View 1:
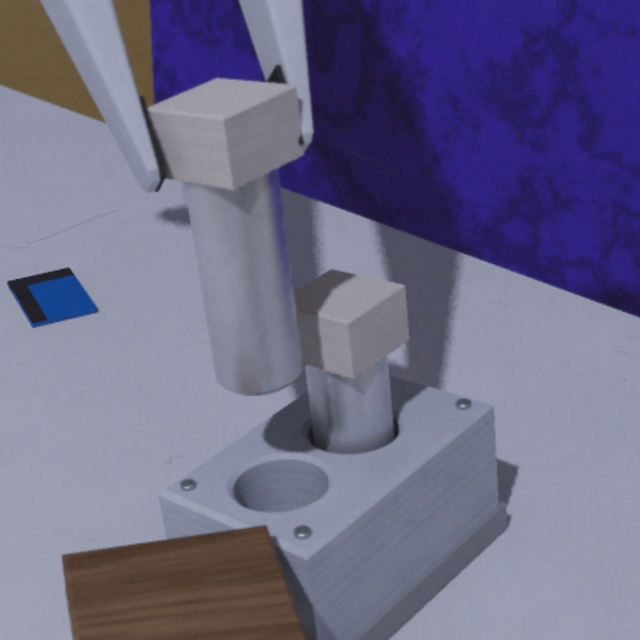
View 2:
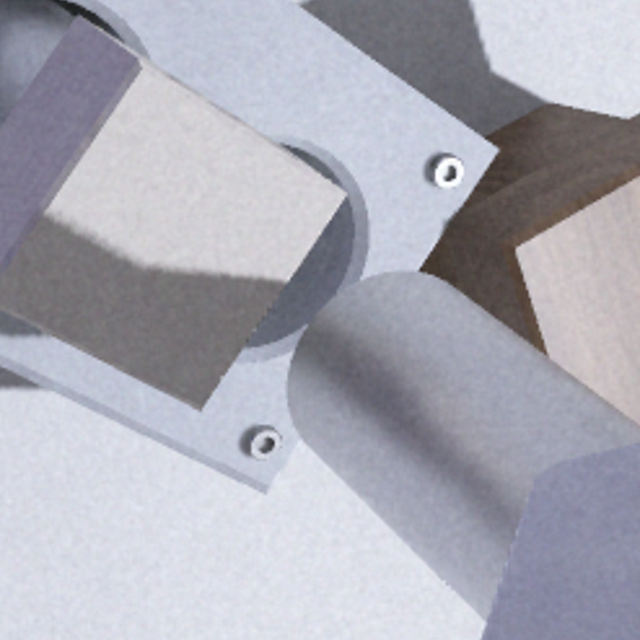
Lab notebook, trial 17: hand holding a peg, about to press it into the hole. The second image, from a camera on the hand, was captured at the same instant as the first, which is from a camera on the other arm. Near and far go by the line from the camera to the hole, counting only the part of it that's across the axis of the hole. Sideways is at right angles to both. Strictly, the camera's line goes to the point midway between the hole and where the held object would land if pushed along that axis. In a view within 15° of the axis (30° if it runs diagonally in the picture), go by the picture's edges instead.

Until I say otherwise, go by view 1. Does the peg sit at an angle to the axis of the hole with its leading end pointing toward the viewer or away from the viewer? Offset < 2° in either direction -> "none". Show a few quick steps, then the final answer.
If it were straight, the peg would be seen about 62° from end-on
It's seen about 62° from end-on
Its rear end leans 62 - 62 = 0°
Answer: none
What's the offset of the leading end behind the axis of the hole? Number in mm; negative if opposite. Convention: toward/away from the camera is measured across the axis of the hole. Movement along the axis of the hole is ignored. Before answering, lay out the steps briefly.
View 1: leading end at [259, 378], hole at [279, 481]
View 2: leading end at [377, 363], hole at [259, 251]
Let g be the gap along the axis, d the offset away from view 1's camera, and s the offset to the right in view 1
s ≈ -1.3 mm
In view 1 it looks 24.2 mm out along the axis: 0.84 g + 0.55 d = 24.2
In view 2 it looks 15.5 mm out along the axis: 0.51 g - 0.52 d - 0.69 s = 15.5
Solving: g = 28.7 mm, d = 0.1 mm
Answer: 0.1
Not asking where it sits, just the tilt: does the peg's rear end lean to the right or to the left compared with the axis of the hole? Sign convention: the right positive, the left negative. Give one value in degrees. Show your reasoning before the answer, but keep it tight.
Leading end at [259, 378]
50 mm back along its center line: [231, 176]
If it were straight, that would be at [231, 176]
The difference has a component of 0.2 px to the left
At about 4.65 px/mm, that's 0.2 / 4.65 = 0.0 mm
Its rear end leans asin(0.0 / 50) = 0° that way
Answer: 0
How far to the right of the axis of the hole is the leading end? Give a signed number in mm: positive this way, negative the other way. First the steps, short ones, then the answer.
Leading end at [259, 378], hole at [279, 481]
Gap along the axis ≈ 28.9 mm
Pushed straight in, it lands at [274, 481]
Its miss has a component of 5.4 px to the left
Scale that way ≈ 4.12 px/mm
Offset = 5.4 / 4.12 = 1.3 mm
Answer: -1.3
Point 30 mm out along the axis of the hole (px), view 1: [265, 373]
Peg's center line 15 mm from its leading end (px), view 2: [450, 425]
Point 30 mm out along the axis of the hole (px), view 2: [383, 355]
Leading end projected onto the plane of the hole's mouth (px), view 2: [259, 262]
